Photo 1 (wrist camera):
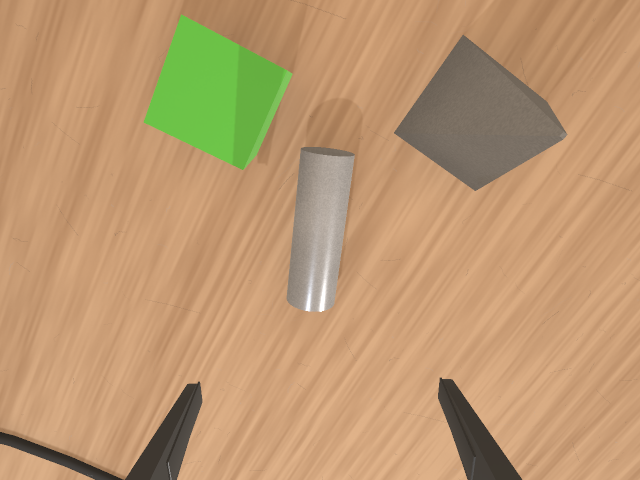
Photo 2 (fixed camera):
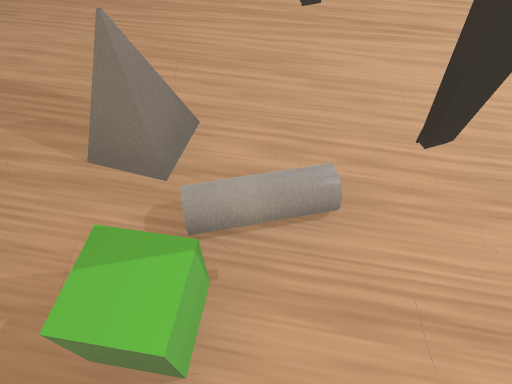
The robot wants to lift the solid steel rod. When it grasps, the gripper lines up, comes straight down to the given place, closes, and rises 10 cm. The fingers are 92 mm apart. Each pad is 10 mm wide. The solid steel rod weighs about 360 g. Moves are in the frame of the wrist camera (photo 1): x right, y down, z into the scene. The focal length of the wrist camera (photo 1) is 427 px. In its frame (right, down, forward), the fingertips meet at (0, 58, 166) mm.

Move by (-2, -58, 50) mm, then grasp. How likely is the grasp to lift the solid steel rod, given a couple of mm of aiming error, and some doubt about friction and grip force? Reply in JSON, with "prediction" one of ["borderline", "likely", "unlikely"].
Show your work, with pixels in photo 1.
Open fingertips: (224, 240) and (406, 237)
Their height above the table: 24 mm
Way in: clear.
The fingers overlap it by 3 mm from their tips.
They meet a corner or a slope.
That's too steep for friction to hold.
Answer: {"prediction": "unlikely"}
